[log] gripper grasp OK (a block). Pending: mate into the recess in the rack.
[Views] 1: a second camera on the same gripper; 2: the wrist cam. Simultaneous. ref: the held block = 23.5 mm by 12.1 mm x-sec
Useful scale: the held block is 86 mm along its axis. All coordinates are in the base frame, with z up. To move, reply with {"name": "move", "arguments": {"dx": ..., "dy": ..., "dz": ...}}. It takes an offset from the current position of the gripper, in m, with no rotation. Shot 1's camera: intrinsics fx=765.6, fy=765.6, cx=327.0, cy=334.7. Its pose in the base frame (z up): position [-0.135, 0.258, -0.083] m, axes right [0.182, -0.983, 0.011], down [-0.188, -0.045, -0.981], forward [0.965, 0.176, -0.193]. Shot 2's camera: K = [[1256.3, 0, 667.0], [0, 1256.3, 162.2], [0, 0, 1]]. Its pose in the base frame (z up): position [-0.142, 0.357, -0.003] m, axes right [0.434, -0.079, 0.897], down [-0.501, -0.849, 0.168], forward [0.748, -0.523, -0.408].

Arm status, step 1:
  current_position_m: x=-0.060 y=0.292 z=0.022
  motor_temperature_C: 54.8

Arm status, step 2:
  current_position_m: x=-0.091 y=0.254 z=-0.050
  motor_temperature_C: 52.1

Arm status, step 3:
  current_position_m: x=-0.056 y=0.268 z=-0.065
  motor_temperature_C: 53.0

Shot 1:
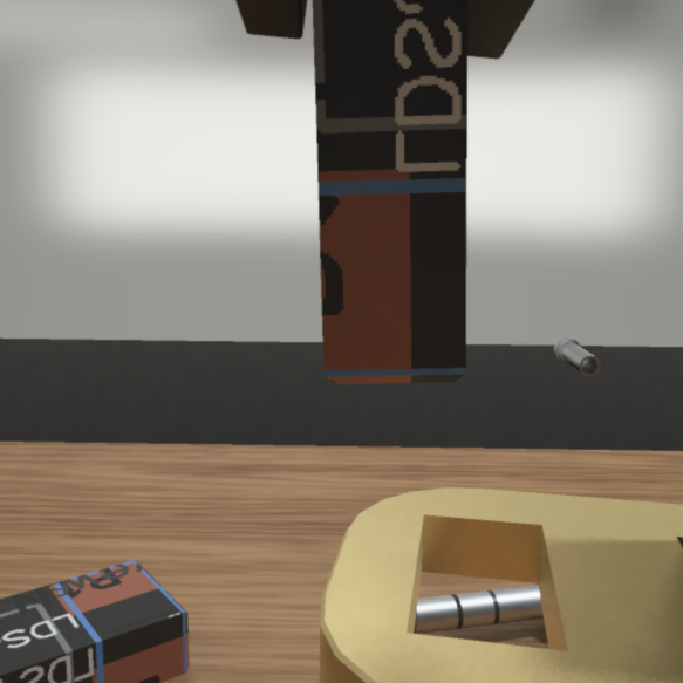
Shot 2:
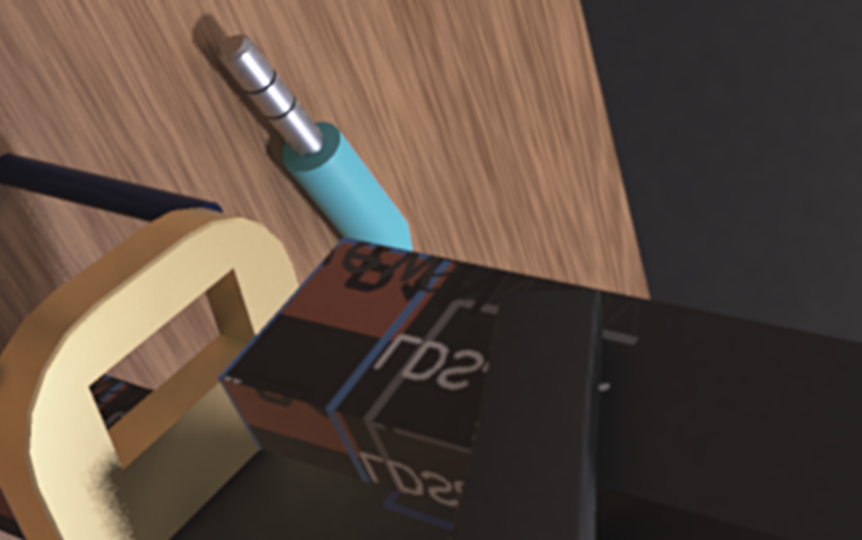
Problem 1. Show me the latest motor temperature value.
53.0 C

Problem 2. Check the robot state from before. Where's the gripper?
x=-0.056 y=0.268 z=-0.065

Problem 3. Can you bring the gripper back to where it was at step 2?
{"name": "move", "arguments": {"dx": -0.035, "dy": -0.014, "dz": 0.015}}
